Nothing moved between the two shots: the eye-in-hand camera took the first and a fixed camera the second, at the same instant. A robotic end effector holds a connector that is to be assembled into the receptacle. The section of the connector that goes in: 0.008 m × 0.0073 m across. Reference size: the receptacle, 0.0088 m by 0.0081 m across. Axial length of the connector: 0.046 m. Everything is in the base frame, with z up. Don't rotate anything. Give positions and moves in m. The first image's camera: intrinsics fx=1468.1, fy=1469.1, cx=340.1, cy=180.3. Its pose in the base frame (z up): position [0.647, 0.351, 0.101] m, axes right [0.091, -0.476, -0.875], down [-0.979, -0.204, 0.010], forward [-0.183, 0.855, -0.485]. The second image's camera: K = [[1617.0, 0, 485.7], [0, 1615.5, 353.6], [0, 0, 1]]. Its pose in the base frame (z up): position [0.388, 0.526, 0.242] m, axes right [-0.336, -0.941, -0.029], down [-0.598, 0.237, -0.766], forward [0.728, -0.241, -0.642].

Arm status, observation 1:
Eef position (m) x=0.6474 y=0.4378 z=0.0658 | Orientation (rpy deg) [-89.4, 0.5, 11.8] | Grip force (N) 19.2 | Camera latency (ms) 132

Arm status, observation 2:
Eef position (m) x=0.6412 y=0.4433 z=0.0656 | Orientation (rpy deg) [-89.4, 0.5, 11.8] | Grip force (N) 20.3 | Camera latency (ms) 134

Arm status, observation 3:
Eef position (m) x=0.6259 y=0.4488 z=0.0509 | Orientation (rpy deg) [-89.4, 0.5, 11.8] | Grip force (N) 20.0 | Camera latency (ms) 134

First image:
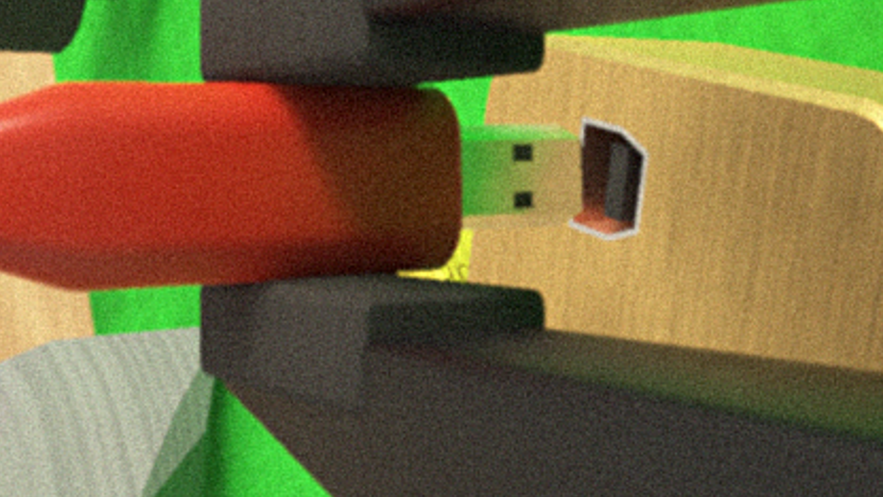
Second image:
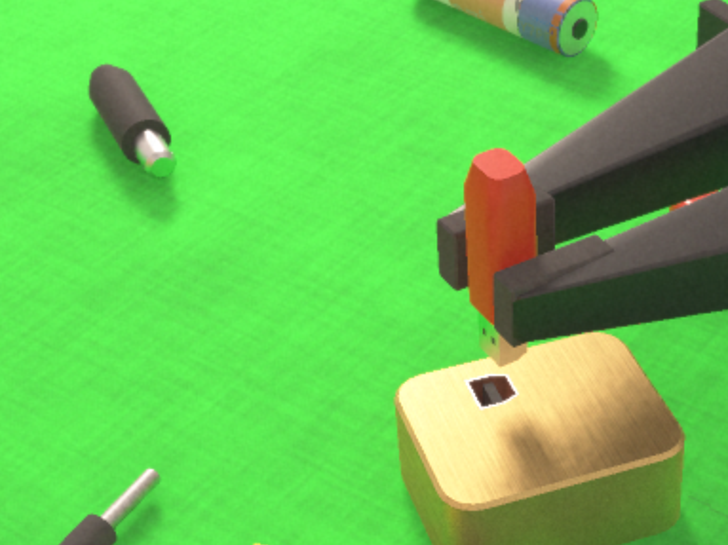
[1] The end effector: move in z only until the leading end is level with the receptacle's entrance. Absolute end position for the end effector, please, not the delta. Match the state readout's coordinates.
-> x=0.6259 y=0.4488 z=0.0426

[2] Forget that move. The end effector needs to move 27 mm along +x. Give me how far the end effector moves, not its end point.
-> x=0.0270 y=0.0000 z=0.0000
